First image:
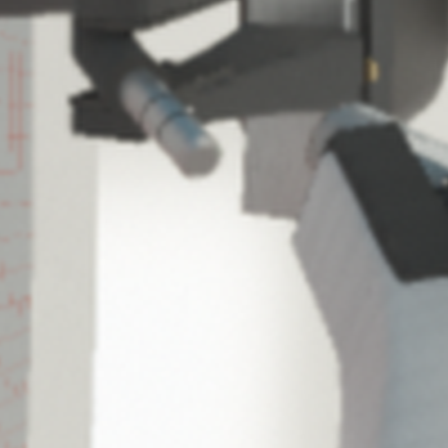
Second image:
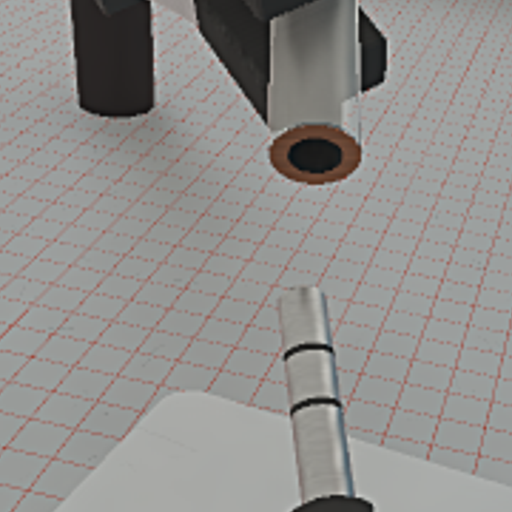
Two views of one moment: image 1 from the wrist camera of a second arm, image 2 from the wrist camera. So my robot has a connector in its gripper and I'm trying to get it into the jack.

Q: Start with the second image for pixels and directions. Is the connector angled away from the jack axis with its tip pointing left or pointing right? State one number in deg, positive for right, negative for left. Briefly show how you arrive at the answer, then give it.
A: Tip at (300, 294)
20 mm back along its center line: (319, 435)
If it were straight, that would be at (300, 438)
The difference has a component of 19.3 px right
At about 8.39 px/mm, that's 19.3 / 8.39 = 2.3 mm
Its tail end leans asin(2.3 / 20) = 7° that way, so its tip points left
Answer: -7

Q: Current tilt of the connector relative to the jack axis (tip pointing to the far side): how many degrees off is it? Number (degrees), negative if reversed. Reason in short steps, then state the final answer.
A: If it were straight, the connector would be seen about 59° from end-on
It's seen about 57° from end-on
Its tail end leans 59 - 57 = 2° to the near side, so its tip points to the far side
Answer: 2

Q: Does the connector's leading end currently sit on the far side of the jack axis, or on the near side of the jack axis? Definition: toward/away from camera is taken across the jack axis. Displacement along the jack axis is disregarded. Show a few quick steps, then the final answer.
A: The second image: tip at (300, 294), jack at (315, 155)
The first image: tip at (202, 161), jack at (346, 147)
Let g be the gap along the axis, d the offset away from the second image's camera, and s the offset to the right in the second image
s ≈ -1.8 mm
In the second image it looks 17.3 mm out along the axis: 0.78 g + 0.63 d + 0.01 s = 17.3
In the first image it looks 10.2 mm across the axis (down is positive): 0.54 d - 0.84 s = 10.2
Solving: g = 9.2 mm, d = 16.1 mm
Answer: far side

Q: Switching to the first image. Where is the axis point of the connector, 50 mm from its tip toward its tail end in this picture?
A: (102, 48)

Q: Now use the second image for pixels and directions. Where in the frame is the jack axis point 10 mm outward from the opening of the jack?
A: (315, 226)

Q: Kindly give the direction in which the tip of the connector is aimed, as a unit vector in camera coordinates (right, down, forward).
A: [-0.14, -0.88, 0.45]

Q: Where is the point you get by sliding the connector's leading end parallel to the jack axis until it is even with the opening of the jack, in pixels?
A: (300, 233)

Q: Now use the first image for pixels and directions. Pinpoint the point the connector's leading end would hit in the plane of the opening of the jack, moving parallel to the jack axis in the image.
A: (228, 180)
